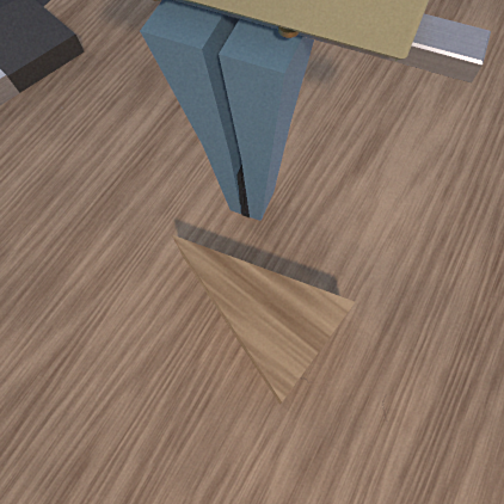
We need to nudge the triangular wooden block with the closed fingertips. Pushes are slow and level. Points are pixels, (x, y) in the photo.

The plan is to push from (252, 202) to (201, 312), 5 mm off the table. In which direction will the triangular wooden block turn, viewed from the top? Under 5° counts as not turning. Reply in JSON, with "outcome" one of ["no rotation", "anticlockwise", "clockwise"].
{"outcome": "anticlockwise"}
